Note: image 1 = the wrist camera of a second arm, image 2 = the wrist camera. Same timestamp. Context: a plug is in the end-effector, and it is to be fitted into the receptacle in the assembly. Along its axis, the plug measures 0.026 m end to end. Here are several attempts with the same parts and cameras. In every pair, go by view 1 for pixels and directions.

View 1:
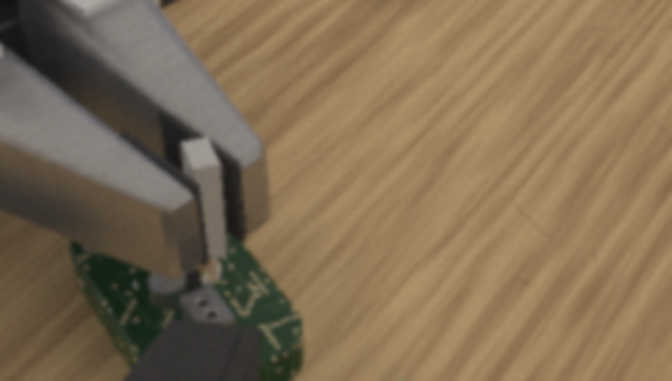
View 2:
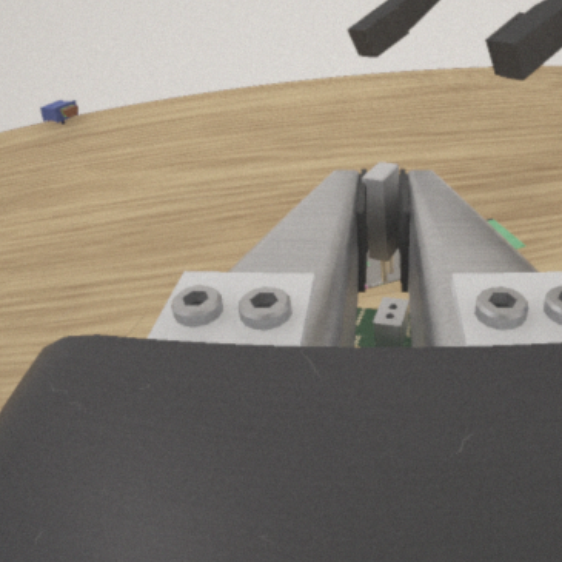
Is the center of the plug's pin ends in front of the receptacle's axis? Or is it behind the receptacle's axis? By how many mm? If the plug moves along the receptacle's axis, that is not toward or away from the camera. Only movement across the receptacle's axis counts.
In front, 0.9 mm
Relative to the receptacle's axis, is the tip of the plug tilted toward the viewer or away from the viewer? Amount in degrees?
Toward, 2 degrees
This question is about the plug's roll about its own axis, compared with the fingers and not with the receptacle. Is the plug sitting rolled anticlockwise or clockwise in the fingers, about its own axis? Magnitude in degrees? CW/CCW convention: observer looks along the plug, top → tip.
Clockwise, 24 degrees
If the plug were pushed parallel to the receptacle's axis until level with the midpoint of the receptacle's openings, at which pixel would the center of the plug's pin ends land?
(214, 309)

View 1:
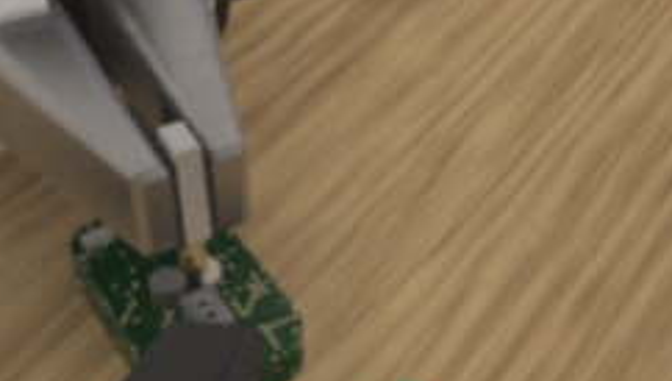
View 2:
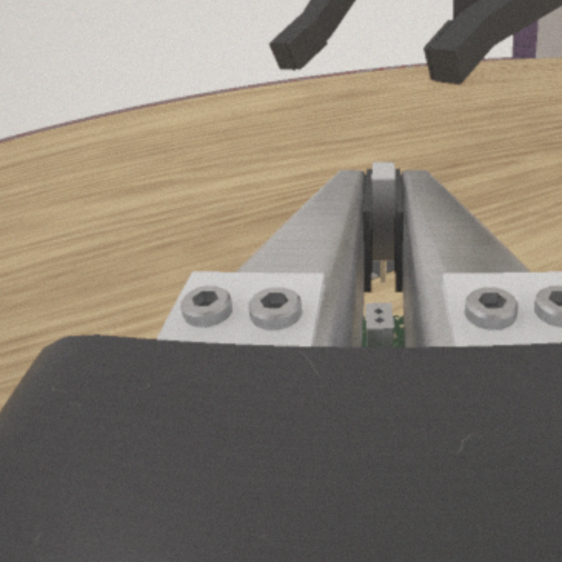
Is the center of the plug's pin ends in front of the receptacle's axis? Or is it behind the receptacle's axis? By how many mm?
Behind, 0.4 mm
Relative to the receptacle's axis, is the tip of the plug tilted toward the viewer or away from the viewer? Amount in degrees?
Toward, 1 degree
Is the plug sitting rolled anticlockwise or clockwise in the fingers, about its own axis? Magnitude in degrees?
0 degrees
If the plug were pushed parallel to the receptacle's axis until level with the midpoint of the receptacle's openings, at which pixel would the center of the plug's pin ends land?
(200, 306)
